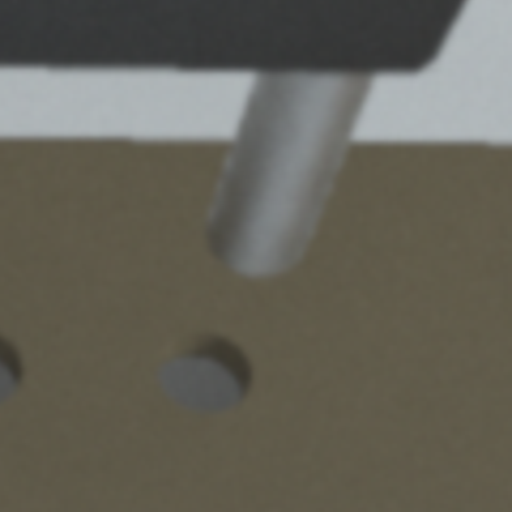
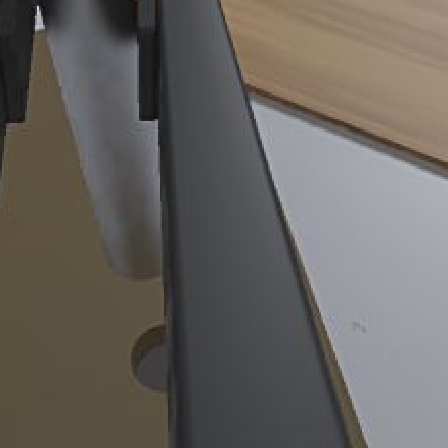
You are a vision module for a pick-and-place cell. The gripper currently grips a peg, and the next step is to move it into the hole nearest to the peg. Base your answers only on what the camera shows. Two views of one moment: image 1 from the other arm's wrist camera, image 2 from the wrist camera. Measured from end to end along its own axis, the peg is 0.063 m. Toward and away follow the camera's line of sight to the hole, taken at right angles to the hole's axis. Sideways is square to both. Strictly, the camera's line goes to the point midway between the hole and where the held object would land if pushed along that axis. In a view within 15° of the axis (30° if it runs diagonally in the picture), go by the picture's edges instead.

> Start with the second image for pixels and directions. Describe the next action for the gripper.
It's lined up and straight, so push it straight in.
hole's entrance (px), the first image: (204, 371)
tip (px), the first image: (255, 235)
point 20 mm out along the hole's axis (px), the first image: (246, 260)
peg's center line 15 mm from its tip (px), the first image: (293, 131)
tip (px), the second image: (143, 246)
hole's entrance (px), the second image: (166, 356)
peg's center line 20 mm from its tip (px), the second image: (117, 133)
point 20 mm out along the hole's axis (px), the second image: (147, 267)
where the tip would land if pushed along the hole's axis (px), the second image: (167, 356)
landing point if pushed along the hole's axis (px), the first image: (204, 372)
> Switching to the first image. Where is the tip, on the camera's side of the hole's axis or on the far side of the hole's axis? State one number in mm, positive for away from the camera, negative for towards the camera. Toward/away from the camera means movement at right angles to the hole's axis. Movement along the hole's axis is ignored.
-0.1
